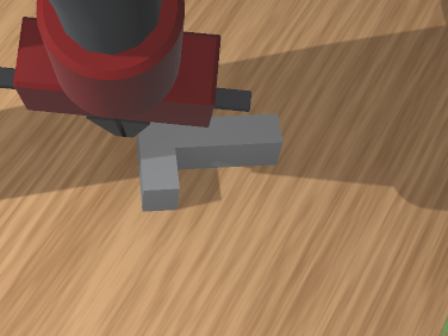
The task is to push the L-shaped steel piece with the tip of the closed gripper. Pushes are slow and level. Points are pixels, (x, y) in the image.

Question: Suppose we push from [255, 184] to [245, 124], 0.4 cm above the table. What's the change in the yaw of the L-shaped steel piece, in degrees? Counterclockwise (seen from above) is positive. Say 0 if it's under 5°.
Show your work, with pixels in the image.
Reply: In the image, it goes mostly up.
The center of mass is at [196, 151]. Projected to the push's height, it's at [194, 159].
The push's line passes right of the center of mass.
Pushing up, right of the center of mass, turns it counterclockwise.
Answer: 35
